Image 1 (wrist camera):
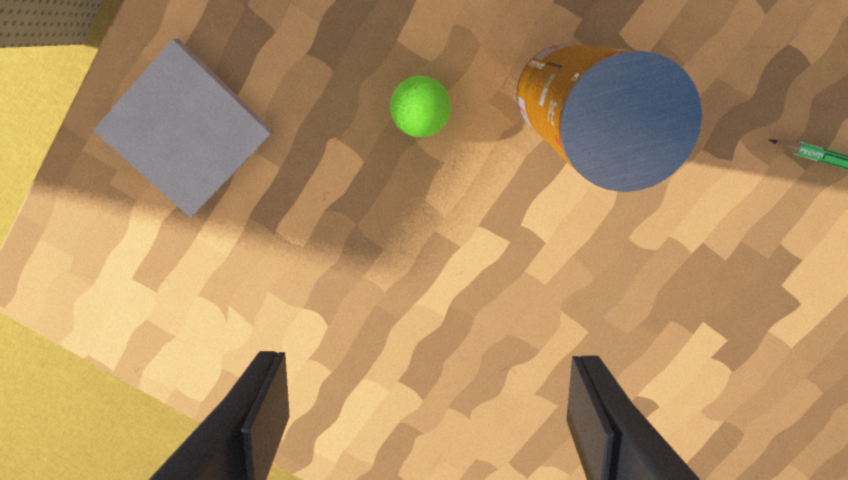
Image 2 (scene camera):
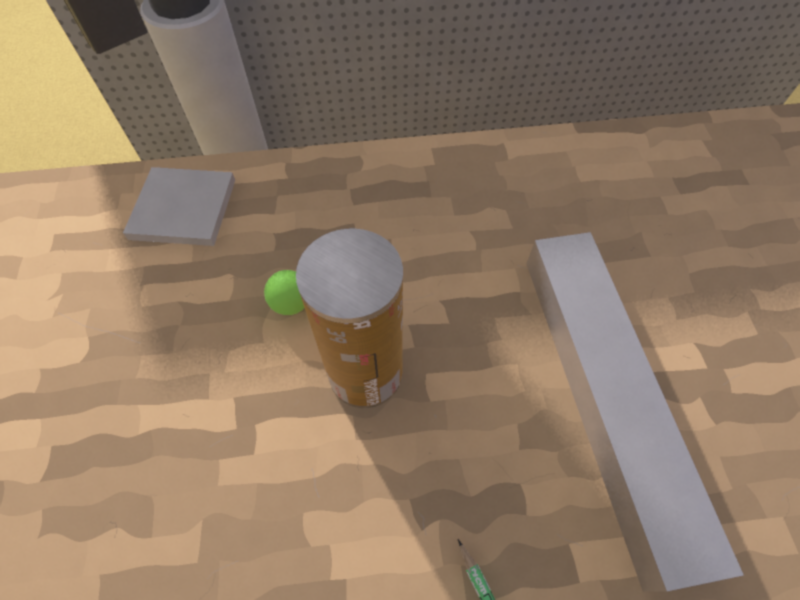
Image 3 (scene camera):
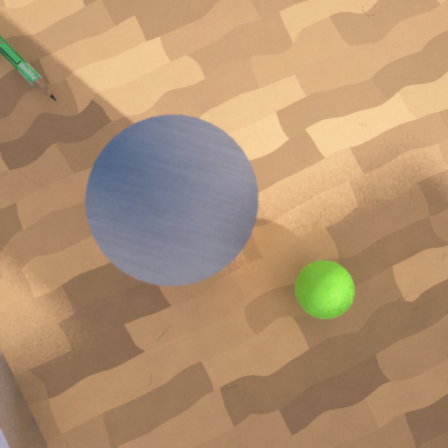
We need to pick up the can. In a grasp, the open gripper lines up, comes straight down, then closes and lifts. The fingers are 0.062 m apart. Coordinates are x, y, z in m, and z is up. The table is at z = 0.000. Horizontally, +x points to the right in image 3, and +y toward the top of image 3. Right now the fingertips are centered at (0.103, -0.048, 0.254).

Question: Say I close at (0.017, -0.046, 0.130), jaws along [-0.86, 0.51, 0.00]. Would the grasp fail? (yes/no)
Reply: no
